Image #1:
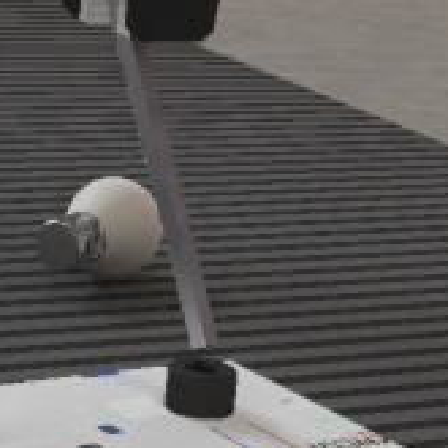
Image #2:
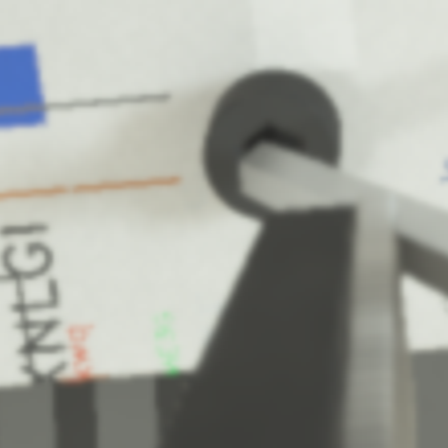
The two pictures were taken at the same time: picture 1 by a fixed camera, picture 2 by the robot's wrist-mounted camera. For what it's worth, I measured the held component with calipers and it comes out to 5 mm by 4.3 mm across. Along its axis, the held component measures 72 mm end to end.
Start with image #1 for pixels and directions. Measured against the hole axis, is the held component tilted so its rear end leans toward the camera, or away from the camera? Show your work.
If it were straight, the held component would be seen about 73° from end-on
It's seen about 79° from end-on
Its rear end leans 79 - 73 = 6° away from the camera, so its tip points toward the camera
Final answer: Away
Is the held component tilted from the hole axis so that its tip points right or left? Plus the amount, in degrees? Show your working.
Tip at [205, 345]
30 mm back along its center line: [160, 161]
If it were straight, that would be at [224, 160]
The difference has a component of 64.3 px left
At about 6.4 px/mm, that's 64.3 / 6.4 = 10.0 mm
Its rear end leans asin(10.0 / 30) = 19° that way, so its tip points right
Final answer: 19° right
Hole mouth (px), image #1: [203, 367]
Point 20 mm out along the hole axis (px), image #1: [215, 246]
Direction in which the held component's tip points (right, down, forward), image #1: [0.23, 0.92, 0.33]
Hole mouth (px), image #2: [270, 158]
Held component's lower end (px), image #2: [266, 172]
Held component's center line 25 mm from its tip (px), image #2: [333, 201]
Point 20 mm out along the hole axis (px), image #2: [254, 247]
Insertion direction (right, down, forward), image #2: [-0.02, -0.29, 0.96]
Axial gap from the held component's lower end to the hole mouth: 3.6 mm
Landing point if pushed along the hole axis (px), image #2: [269, 158]
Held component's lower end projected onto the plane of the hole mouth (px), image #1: [203, 367]
